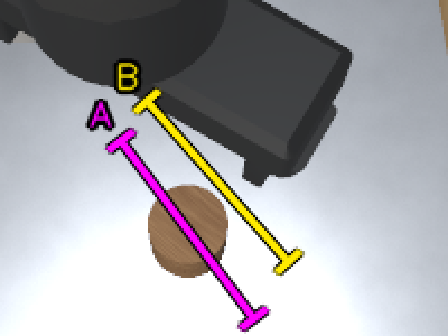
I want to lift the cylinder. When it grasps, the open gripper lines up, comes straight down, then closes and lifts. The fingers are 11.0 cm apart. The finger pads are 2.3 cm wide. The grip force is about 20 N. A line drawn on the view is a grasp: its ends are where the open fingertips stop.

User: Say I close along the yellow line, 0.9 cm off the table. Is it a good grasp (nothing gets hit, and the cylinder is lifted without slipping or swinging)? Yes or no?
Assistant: No
